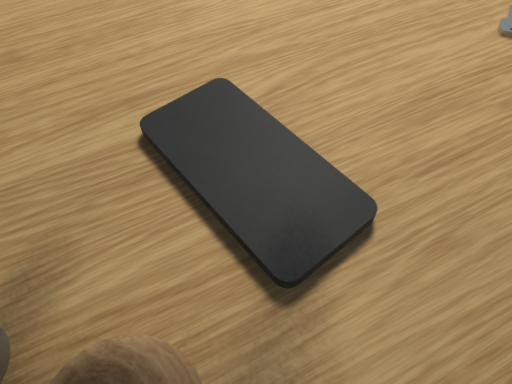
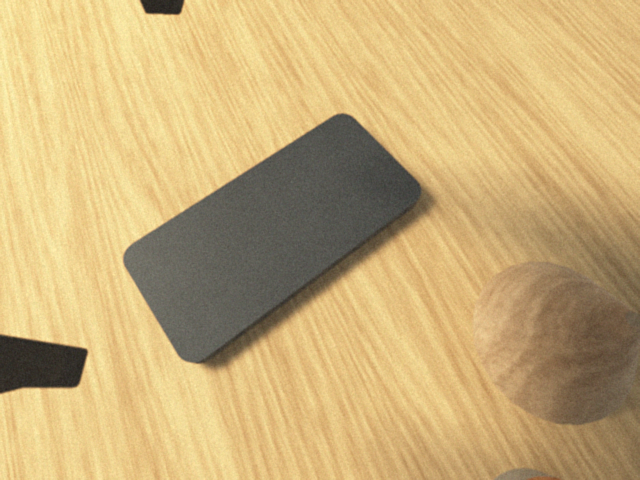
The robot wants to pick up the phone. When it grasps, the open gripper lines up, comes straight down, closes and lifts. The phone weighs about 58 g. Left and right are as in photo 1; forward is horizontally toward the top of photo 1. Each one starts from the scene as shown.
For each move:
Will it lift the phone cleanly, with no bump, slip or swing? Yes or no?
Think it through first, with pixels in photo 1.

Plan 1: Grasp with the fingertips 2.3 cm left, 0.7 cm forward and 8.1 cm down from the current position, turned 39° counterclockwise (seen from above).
Open fingertips: (111, 157) and (254, 81)
Their height above the table: 0.4 cm
Way in: clear.
The fingers overlap it by 0.4 cm from their tips.
Width at the pads: 6.5 cm
Once gripped, the pads press on it head-on.
Weight: about 58 g
Center of mass: (248, 165), 5.4 cm horizontally from the middle of where it's gripped
The pads can hold that.
Answer: Yes

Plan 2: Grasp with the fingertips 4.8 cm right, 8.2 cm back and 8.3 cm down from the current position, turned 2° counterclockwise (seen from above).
Open fingertips: (210, 247) and (424, 244)
Their height above the table: 0.3 cm
Way in: clear.
The fingers overlap it by 0.5 cm from their tips.
They meet a corner or a slope.
That's too steep for friction to hold.
Answer: No

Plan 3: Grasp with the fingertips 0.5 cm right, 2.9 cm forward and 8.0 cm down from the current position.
Open fingertips: (155, 90) and (315, 89)
Their height above the table: 0.6 cm
Way in: clear.
The fingers overlap it by 0.2 cm from their tips.
They meet a corner or a slope.
That's too steep for friction to hold.
Answer: No

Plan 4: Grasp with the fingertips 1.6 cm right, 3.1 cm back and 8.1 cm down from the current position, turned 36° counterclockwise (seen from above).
Open fingertips: (167, 208) and (323, 123)
Their height above the table: 0.5 cm
Way in: clear.
The fingers overlap it by 0.3 cm from their tips.
Width at the pads: 6.6 cm
Once gripped, the pads press on it about 5° from head-on.
Weight: about 58 g
Center of mass: (248, 165), 0.1 cm horizontally from the middle of where it's gripped
The pads can hold that.
Answer: Yes

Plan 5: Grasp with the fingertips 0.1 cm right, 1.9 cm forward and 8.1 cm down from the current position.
Open fingertips: (147, 102) and (310, 102)
Their height above the table: 0.4 cm
Way in: clear.
The fingers overlap it by 0.4 cm from their tips.
They meet a corner or a slope.
That's too steep for friction to hold.
Answer: No

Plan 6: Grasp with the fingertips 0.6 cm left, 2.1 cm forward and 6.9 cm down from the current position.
Open fingertips: (131, 85) and (300, 84)
Their height above the table: 1.7 cm
Way in: clear.
Between the pads: nothing. They close 0.8 cm short of it.
Answer: No
